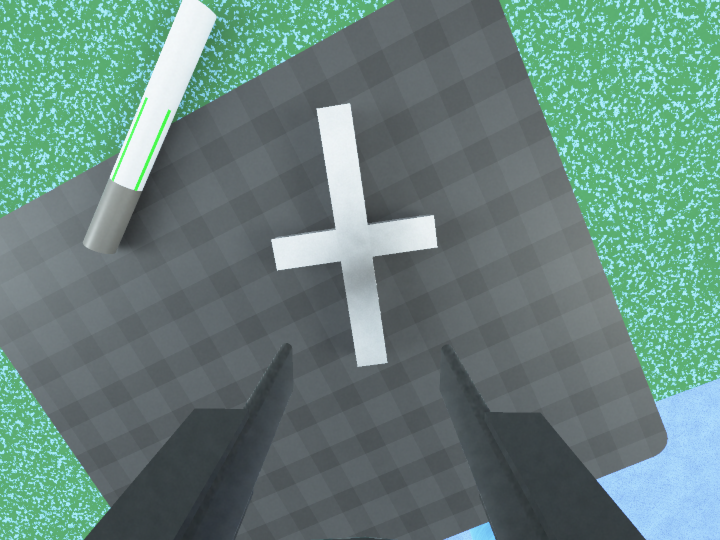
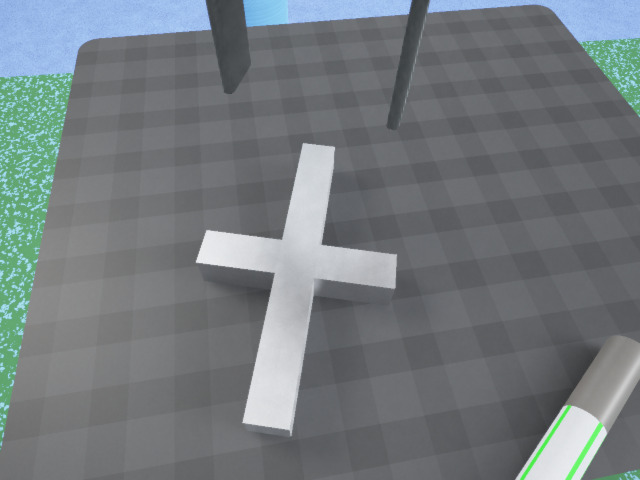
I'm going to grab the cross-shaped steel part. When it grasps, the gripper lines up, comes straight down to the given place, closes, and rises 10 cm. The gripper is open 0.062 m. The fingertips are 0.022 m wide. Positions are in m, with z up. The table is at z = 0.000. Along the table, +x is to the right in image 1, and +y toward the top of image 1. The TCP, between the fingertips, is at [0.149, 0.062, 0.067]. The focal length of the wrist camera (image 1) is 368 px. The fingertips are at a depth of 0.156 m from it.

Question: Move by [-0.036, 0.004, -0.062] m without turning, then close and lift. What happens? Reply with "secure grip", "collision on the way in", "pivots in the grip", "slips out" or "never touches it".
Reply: collision on the way in

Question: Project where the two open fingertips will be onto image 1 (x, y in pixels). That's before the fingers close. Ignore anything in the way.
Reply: [253, 315] and [358, 315]

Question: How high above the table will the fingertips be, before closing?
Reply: 0.005 m
